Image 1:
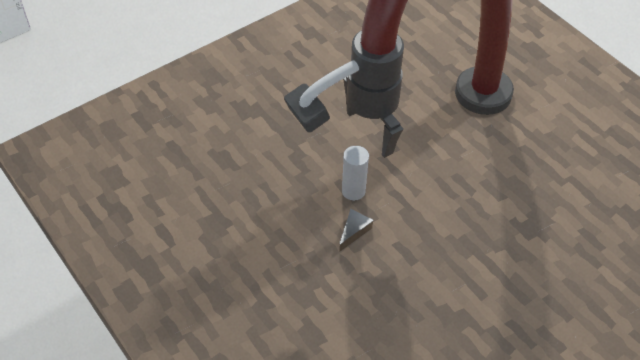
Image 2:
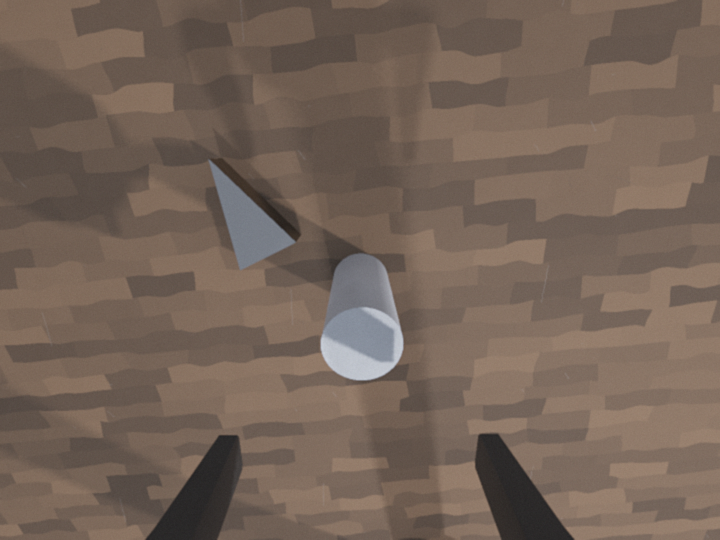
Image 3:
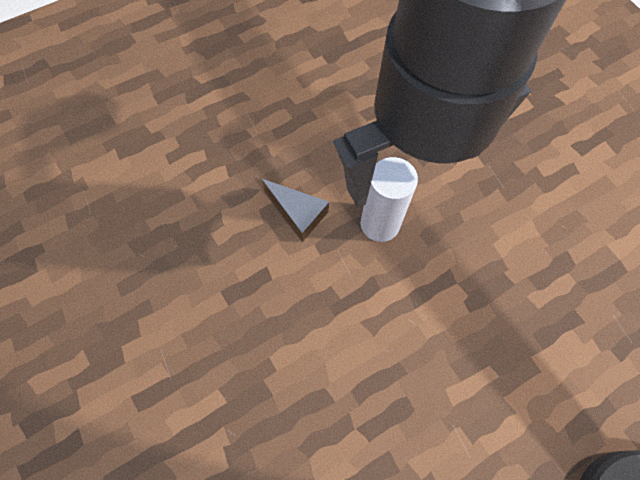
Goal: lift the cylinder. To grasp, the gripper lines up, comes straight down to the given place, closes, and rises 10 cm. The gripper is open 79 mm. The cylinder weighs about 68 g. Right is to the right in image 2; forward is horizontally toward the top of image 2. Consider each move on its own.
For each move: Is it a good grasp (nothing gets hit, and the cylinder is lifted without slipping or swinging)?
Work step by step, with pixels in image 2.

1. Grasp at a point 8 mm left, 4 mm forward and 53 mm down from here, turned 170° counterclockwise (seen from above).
Open fingertips: (259, 340) and (423, 366)
Their height above the table: 64 mm
Way in: clear.
The fingers overlap it by 17 mm from their tips.
They meet a corner or a slope.
That's too steep for friction to hold.
Answer: No.

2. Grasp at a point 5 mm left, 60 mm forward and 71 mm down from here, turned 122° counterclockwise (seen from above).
Open fingertips: (298, 155) and (391, 294)
Their height above the table: 47 mm
Way in: a finger hits the cylinder at (392, 341).
Answer: No.

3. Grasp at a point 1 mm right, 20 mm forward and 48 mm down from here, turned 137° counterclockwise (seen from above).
Open fingertips: (292, 271) and (422, 379)
Their height above the table: 70 mm
Way in: clear.
The fingers overlap it by 11 mm from their tips.
Width at the pads: 33 mm
Once gripped, the pads press on it head-on.
Weight: about 68 g
Center of mass: (361, 305), 1 mm horizontally from the middle of where it's gripped
The pads can hold that.
Answer: Yes.

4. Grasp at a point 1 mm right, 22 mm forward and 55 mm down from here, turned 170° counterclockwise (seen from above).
Open fingertips: (275, 304) and (442, 331)
Their height above the table: 62 mm
Way in: clear.
The fingers overlap it by 18 mm from their tips.
Width at the pads: 34 mm
Once gripped, the pads press on it head-on.
Weight: about 68 g
Center of mass: (361, 305), 3 mm horizontally from the middle of where it's gripped
The pads can hold that.
Answer: Yes.

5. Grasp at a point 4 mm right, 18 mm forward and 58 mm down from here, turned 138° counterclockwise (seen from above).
Open fingertips: (302, 270) and (425, 368)
Their height above the table: 59 mm
Way in: clear.
The fingers overlap it by 22 mm from their tips.
Width at the pads: 33 mm
Once gripped, the pads press on it head-on.
Weight: about 68 g
Center of mass: (361, 305), 2 mm horizontally from the middle of where it's gripped
The pads can hold that.
Answer: Yes.
